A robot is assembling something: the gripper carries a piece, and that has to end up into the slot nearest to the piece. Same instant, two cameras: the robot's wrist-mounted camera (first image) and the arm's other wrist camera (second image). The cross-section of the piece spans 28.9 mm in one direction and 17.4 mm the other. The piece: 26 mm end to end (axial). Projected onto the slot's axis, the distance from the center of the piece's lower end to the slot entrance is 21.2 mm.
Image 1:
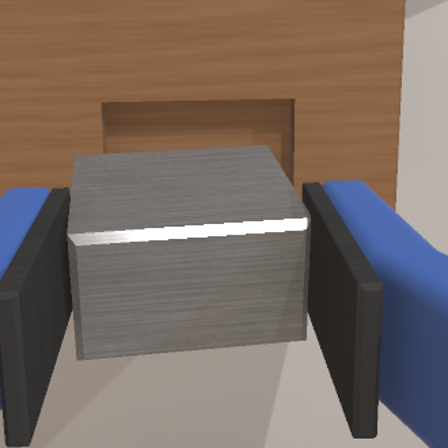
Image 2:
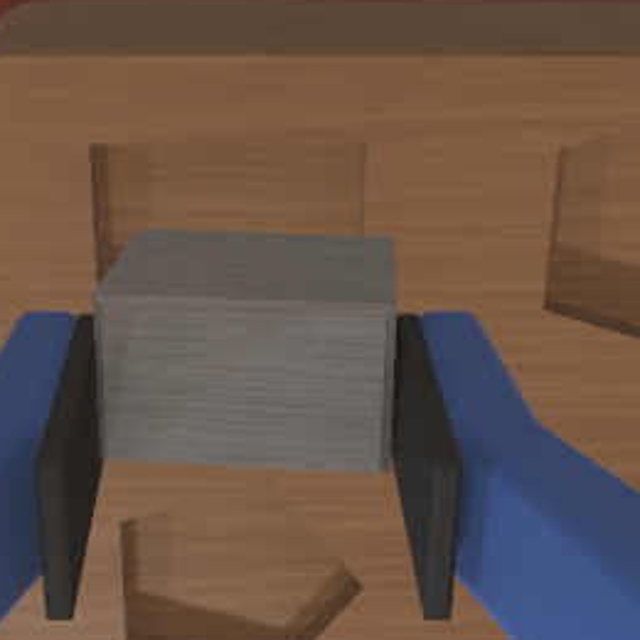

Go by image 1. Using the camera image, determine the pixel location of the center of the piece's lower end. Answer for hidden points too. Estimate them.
(172, 199)
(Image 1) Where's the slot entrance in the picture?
(199, 163)
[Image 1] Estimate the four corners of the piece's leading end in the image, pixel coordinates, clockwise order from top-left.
(82, 158), (259, 148), (257, 237), (88, 249)
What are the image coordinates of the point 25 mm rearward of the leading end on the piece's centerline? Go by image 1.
(193, 290)
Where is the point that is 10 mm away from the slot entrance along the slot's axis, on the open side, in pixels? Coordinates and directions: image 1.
(200, 179)
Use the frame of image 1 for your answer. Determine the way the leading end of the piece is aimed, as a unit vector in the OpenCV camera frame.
[-0.12, -0.31, 0.94]
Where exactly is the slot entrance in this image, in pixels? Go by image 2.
(228, 231)
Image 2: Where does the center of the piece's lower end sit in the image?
(266, 302)
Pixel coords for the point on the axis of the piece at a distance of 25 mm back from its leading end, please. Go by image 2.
(242, 384)
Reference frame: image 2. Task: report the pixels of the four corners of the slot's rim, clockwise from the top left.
(89, 144), (366, 144), (360, 313), (98, 313)
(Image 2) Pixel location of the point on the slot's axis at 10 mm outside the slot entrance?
(227, 260)
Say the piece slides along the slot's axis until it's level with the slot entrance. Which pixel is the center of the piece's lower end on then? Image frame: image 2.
(263, 235)
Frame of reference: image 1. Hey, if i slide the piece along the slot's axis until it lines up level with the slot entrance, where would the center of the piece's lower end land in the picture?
(174, 160)
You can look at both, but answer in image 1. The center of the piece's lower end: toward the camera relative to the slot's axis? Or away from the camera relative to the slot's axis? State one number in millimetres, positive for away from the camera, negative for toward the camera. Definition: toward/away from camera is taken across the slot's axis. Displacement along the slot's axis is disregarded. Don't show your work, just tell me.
-0.6
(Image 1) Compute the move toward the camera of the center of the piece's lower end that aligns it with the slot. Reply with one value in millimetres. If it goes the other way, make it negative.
-0.6
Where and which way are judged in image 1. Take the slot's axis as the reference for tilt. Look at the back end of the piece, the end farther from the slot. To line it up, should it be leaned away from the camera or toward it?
Toward it
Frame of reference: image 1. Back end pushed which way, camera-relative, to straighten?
Toward the camera.
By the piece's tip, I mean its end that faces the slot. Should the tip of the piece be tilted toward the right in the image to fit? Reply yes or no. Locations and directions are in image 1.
yes
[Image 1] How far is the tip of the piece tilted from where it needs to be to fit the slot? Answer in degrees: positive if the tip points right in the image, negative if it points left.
-6°
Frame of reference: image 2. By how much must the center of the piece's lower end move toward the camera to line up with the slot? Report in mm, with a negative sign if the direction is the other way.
+0.5
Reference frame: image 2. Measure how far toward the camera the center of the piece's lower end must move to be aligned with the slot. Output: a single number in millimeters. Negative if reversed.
+0.5
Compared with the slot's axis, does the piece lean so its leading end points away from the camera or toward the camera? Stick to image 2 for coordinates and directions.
away
